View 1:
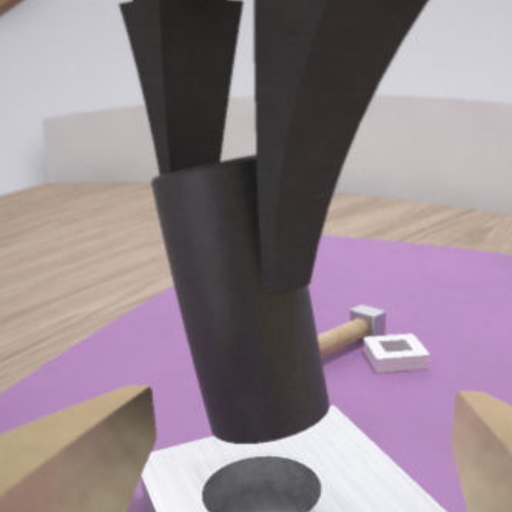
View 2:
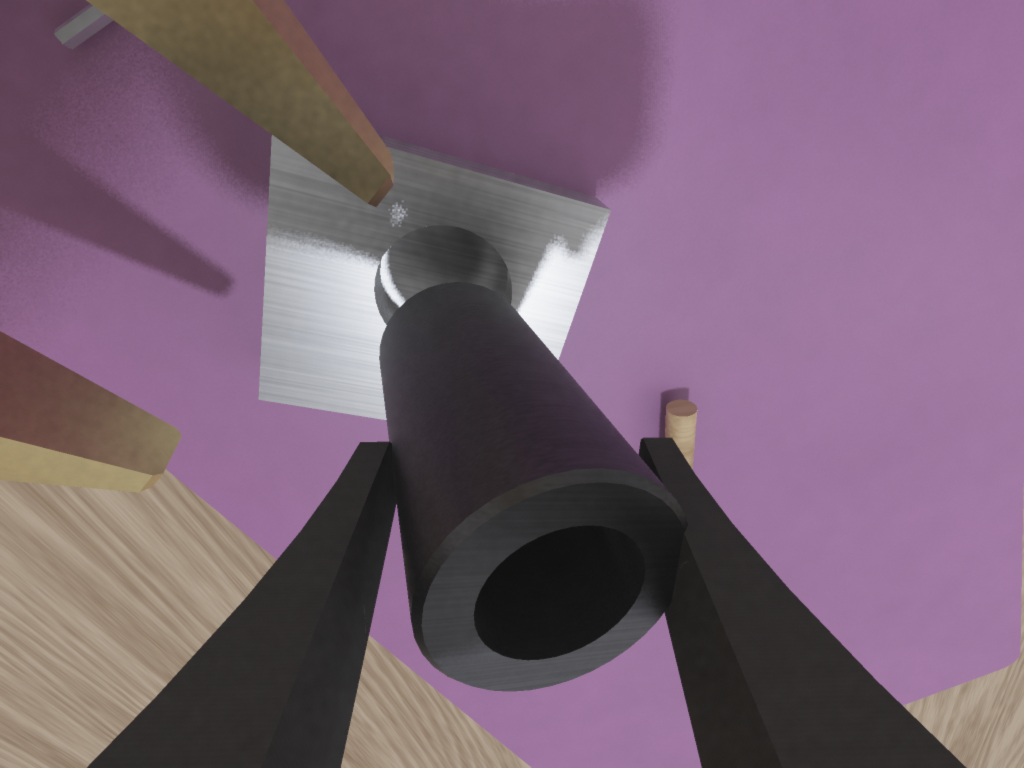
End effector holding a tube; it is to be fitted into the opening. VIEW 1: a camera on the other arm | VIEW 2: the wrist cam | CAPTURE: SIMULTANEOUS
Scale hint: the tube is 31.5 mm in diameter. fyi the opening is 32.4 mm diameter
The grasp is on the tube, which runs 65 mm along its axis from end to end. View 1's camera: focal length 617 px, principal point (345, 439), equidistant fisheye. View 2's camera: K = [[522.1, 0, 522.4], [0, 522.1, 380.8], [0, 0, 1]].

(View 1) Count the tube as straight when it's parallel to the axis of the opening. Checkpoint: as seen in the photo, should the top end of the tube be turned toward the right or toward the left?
right

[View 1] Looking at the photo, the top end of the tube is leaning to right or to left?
left

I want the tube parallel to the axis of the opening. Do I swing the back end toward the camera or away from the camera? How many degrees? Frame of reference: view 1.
toward, 6.3°

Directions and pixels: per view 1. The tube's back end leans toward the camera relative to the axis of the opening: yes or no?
no

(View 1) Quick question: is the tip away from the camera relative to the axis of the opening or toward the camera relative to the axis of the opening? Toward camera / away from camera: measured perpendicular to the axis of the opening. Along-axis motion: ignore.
away
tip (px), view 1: (269, 415)
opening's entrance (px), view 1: (261, 489)
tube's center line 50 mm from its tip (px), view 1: (229, 223)
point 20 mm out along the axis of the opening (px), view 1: (255, 425)
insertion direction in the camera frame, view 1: [0.00, 0.85, 0.53]
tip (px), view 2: (456, 354)
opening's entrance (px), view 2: (444, 294)
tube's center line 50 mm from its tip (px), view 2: (523, 507)
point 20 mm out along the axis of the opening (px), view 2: (443, 329)
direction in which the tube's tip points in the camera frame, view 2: [-0.28, -0.44, 0.85]
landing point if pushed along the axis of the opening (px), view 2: (455, 318)
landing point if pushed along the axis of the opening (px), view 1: (274, 476)

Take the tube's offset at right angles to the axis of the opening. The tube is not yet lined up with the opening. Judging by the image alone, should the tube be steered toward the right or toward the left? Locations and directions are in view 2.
Toward the left

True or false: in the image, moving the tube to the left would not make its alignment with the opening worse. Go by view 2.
True

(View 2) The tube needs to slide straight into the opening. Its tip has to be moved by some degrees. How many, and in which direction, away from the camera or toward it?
3.8 degrees, toward the camera.

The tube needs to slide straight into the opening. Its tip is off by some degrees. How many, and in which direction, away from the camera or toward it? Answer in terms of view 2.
3.8 degrees, away from the camera.
